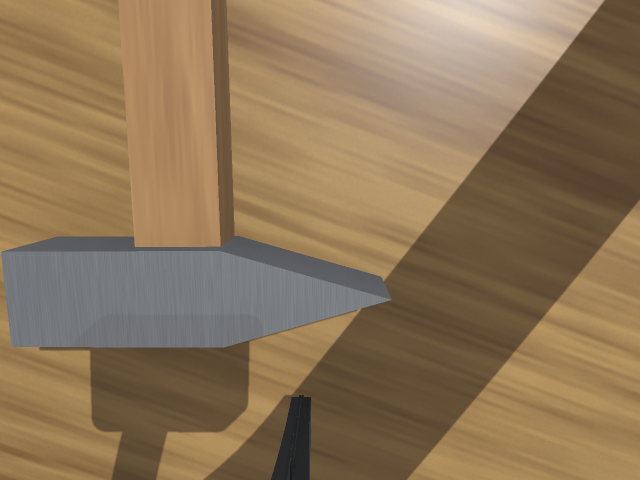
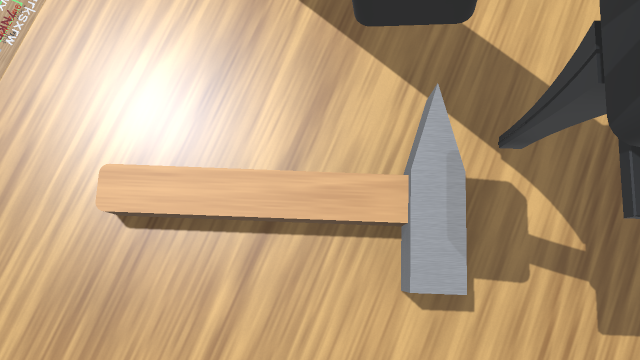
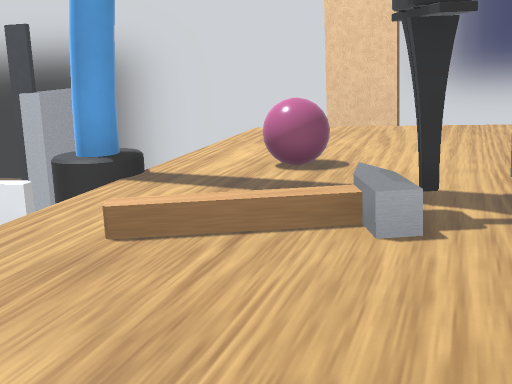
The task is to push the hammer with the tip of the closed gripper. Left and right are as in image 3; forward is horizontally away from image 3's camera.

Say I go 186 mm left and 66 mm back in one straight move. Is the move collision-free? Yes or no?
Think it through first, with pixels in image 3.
Path of the gripper's tip: [428, 190] to [153, 224]
Height above the table: 9 mm to 9 mm
After 28 mm, a finger hits the hammer at [386, 169].
Answer: No
